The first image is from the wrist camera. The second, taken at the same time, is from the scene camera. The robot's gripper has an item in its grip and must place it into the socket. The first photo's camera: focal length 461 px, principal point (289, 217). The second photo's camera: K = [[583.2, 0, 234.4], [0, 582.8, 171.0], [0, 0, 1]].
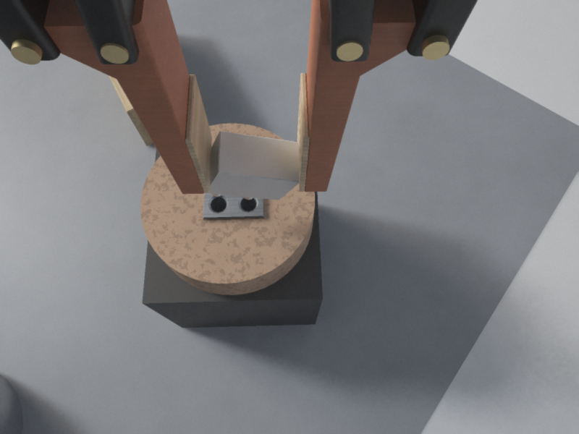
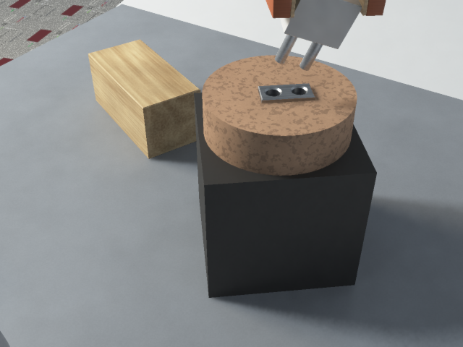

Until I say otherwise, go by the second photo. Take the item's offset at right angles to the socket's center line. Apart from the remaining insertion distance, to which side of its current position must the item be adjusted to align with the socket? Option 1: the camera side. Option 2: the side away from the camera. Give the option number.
2
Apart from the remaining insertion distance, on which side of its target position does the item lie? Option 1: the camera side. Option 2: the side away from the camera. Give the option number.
1
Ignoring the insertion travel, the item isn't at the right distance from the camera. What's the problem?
It's too close to the camera.
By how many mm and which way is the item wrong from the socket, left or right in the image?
1.8 mm right
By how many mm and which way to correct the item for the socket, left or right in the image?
1.8 mm left
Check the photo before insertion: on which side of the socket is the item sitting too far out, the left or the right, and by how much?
The right, 1.8 mm
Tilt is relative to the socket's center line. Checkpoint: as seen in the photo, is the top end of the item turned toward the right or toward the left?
right
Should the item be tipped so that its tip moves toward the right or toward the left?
Its tip should move toward the right.
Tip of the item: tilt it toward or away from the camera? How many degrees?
Toward, 3°
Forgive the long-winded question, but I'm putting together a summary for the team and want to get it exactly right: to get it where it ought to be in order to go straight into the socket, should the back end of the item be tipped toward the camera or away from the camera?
Away
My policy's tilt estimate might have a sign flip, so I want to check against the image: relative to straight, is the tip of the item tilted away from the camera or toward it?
The tip is tilted away from the camera.
